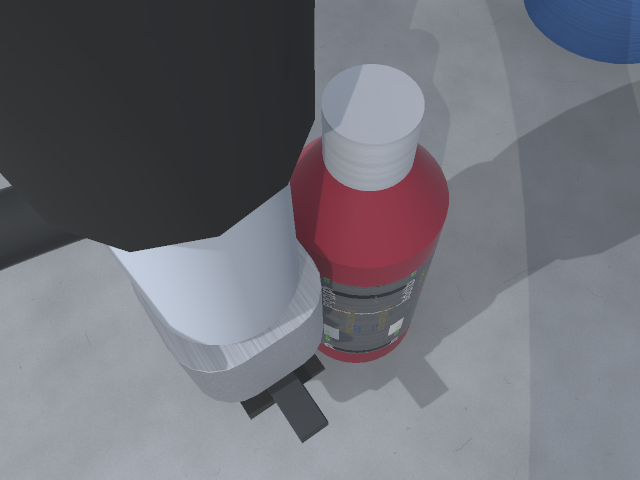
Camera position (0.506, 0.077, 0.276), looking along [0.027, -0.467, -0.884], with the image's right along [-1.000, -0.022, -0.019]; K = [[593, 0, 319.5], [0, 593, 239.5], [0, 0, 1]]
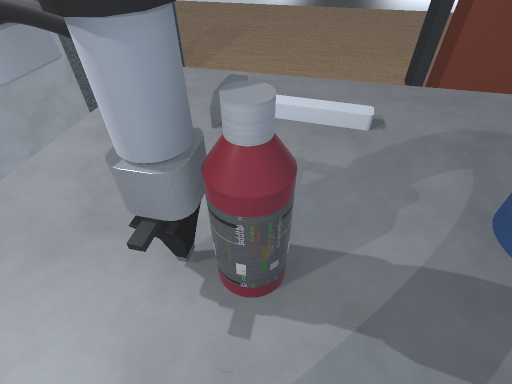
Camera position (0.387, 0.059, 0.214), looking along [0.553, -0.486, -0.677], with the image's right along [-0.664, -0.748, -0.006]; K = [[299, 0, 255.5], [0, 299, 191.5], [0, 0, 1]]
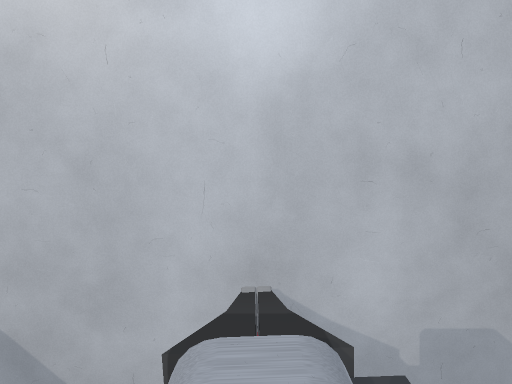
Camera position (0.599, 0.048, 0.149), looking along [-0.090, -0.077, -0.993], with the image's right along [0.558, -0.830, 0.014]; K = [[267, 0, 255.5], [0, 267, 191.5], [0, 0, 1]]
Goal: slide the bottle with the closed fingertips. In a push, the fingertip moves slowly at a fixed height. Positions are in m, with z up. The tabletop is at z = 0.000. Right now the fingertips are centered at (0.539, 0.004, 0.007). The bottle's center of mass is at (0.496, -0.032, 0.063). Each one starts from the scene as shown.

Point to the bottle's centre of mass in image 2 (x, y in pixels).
(250, 214)

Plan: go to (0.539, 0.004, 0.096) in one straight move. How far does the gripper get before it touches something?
All the way

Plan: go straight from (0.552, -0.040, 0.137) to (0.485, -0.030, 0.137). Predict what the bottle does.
It starts to tip over.
